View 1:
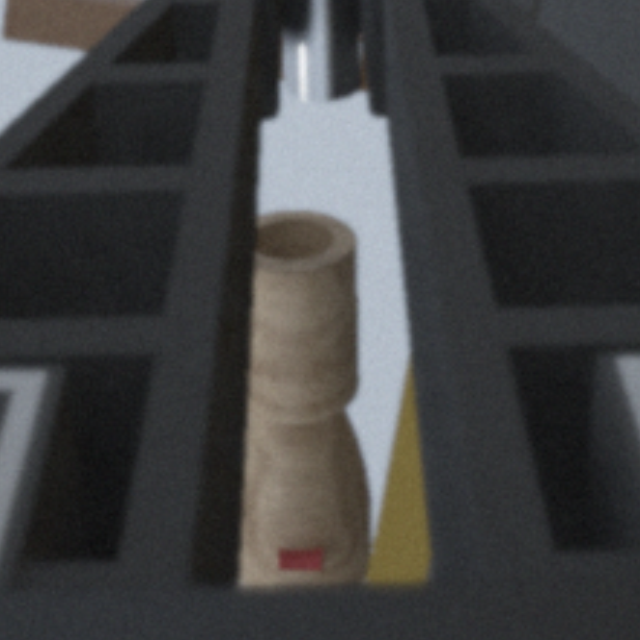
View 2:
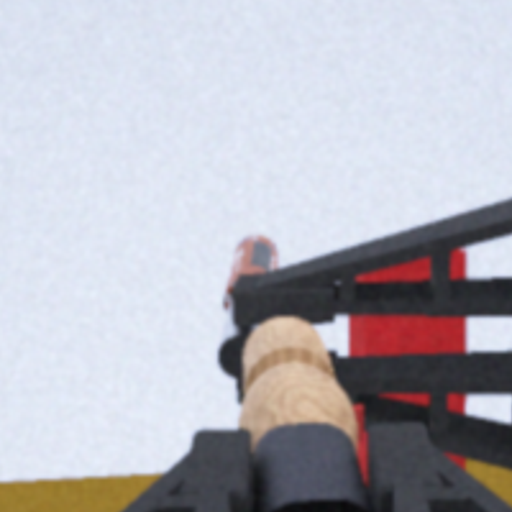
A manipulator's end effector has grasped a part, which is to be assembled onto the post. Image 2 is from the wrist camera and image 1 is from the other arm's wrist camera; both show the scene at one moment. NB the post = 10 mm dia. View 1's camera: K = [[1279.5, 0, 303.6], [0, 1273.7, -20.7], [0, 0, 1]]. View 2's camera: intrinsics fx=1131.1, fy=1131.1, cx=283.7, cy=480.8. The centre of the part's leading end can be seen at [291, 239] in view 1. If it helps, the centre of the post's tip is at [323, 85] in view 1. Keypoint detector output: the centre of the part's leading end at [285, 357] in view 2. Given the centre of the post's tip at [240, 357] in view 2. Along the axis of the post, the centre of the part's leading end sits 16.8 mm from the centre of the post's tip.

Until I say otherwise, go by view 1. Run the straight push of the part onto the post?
No. Tilt the part's back end 3° away from the viewer, pivoting on its leading end. Shift the part 4.7 mm to the right and 9.9 mm away from the viewer. Then guide it straight on.
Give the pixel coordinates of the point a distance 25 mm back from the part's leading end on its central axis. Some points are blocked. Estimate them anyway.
[297, 406]
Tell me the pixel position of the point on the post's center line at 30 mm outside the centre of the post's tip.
[328, 282]
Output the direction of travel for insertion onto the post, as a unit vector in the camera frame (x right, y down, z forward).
[-0.03, -0.94, -0.35]
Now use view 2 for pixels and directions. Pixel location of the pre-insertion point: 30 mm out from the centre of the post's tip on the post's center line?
[233, 402]
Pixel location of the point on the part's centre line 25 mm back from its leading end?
[291, 396]
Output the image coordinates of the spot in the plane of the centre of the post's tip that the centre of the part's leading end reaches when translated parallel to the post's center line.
[286, 335]
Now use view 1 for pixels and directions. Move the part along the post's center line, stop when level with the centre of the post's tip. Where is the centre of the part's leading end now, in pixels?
[287, 120]
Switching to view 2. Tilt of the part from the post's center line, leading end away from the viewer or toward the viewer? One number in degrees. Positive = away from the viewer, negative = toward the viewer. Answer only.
0
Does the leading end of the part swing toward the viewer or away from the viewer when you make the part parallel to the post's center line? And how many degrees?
0°
